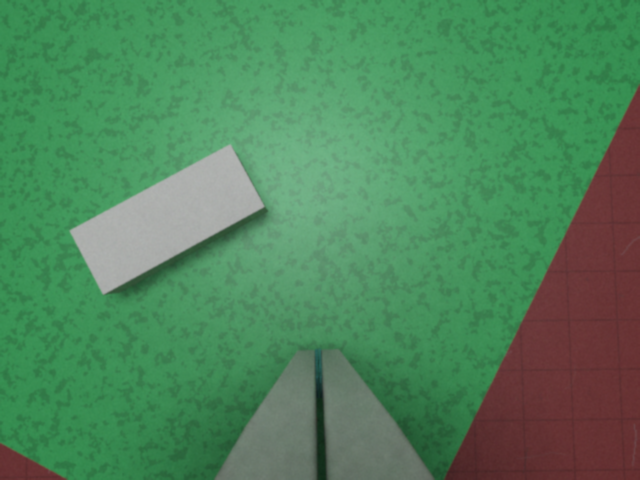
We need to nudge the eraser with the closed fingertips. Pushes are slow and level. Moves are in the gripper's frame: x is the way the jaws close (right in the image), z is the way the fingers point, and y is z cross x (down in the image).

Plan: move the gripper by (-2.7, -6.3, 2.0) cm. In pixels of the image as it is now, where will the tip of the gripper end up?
(230, 156)

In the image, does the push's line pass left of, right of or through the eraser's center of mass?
Right of it

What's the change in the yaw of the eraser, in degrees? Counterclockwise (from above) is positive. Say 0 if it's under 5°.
37
